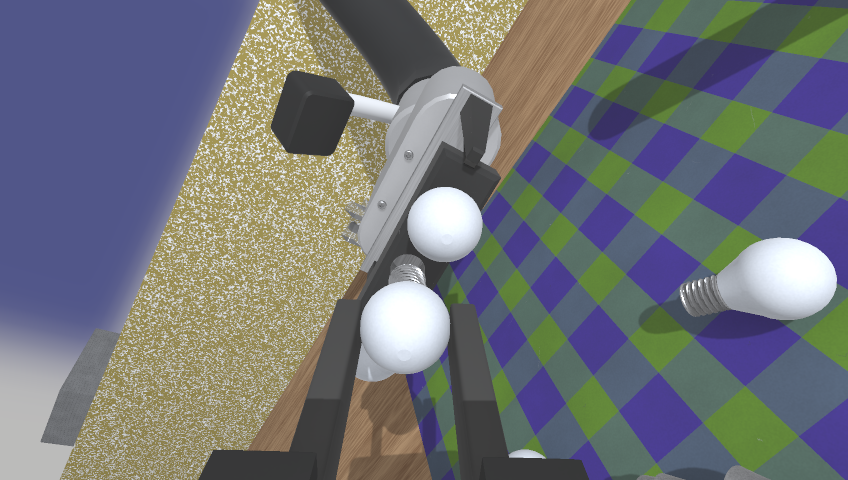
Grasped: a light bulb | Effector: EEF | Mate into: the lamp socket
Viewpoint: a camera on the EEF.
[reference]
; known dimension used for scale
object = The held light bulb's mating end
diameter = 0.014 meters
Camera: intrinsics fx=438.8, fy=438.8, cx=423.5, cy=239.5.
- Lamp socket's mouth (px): (407, 270)
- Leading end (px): (407, 279)
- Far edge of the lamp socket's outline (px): (407, 285)
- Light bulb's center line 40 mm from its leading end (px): (404, 345)
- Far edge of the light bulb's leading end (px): (406, 295)
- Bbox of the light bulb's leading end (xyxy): [389, 263, 425, 295]
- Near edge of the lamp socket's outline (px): (408, 254)
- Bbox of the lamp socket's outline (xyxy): [390, 254, 425, 285]
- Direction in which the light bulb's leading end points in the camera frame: [-0.02, -0.39, 0.92]
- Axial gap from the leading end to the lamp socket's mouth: 24.2 mm
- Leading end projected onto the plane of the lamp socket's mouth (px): (408, 252)
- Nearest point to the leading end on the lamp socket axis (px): (406, 299)
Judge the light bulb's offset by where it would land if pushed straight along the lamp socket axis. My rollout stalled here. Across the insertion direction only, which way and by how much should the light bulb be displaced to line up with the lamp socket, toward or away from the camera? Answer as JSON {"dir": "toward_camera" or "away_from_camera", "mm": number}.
{"dir": "away_from_camera", "mm": 8.4}
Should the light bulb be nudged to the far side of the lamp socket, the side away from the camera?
Yes
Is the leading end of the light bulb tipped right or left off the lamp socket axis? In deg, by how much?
0°
